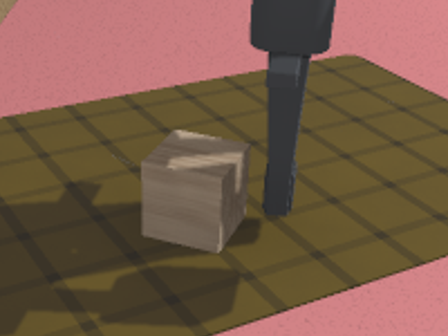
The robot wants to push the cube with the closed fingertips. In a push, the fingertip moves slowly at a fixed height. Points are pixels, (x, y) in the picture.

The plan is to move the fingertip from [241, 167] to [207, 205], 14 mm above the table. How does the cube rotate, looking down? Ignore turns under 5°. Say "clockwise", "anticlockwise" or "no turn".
clockwise
